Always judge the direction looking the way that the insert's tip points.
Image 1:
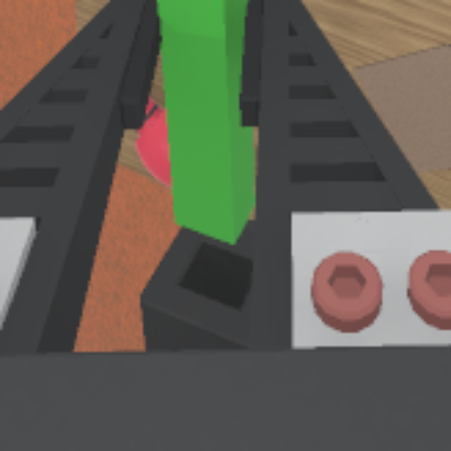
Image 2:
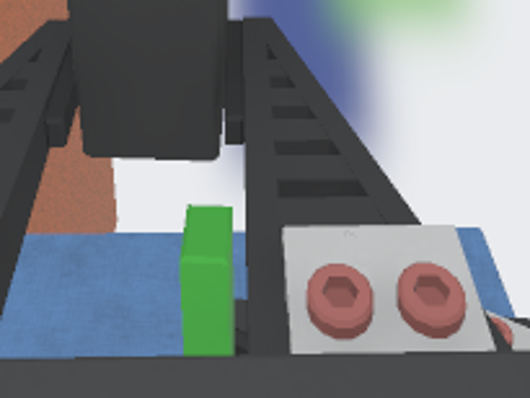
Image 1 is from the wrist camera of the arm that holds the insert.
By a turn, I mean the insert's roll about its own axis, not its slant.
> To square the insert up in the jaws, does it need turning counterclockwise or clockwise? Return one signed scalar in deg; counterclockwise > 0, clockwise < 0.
23
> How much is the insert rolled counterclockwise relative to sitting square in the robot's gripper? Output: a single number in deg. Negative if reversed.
-23
